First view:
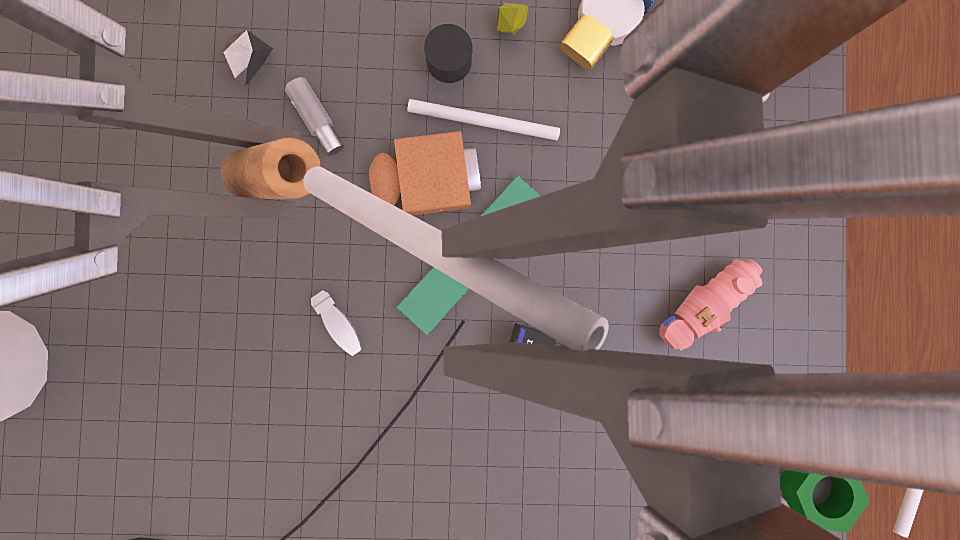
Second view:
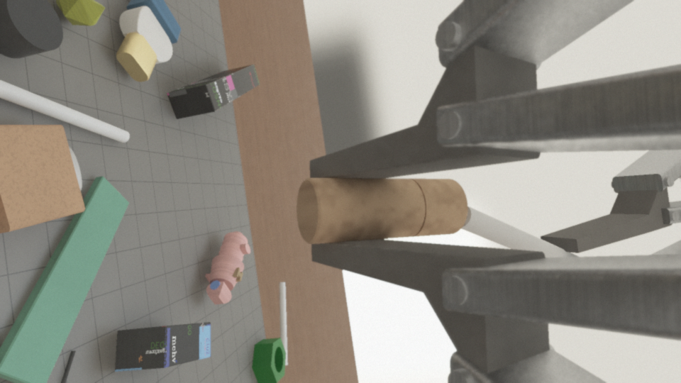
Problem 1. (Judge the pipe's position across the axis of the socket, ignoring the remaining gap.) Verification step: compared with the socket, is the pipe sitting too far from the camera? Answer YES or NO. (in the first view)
YES
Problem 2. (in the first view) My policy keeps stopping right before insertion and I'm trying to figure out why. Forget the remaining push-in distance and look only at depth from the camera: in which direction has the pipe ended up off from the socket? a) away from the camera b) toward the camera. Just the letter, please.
a
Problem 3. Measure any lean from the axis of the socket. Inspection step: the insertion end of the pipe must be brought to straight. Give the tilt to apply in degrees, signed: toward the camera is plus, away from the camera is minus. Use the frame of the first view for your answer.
-7°
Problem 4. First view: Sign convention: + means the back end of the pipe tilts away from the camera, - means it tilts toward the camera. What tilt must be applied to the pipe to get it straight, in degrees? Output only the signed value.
-7
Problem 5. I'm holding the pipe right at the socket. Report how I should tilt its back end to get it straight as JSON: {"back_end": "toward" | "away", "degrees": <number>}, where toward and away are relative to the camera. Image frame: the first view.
{"back_end": "toward", "degrees": 7}
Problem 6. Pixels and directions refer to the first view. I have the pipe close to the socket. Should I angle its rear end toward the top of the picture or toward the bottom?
Top
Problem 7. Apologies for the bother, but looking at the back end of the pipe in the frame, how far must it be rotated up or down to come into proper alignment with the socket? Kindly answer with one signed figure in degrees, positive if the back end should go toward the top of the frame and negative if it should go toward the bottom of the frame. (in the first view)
+19°
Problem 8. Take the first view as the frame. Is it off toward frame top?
No
